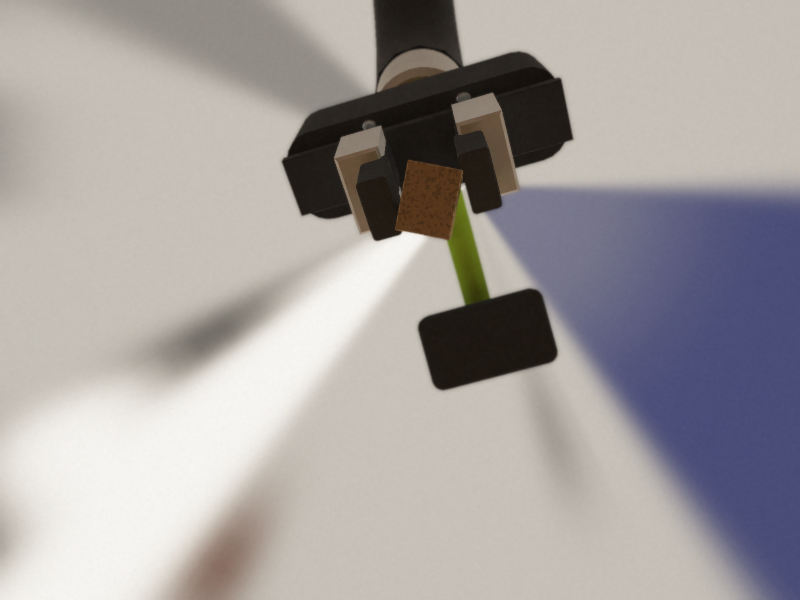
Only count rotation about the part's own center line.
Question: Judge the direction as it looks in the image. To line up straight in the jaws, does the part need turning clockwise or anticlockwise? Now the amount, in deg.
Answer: 26.2° anticlockwise
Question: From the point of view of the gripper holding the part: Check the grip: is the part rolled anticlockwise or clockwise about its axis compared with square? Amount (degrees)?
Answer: 26.2° anticlockwise
